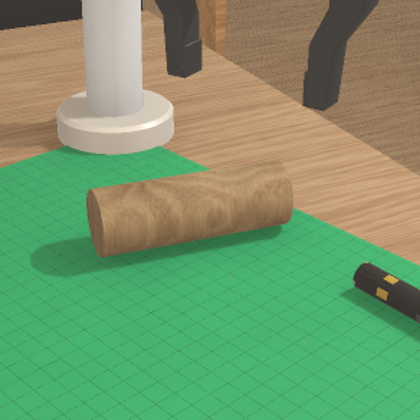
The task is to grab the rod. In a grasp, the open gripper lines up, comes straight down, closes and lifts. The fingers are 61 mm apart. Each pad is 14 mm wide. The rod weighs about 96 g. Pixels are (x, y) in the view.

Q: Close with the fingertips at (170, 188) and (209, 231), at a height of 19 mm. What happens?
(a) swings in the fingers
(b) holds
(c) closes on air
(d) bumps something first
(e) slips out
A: b
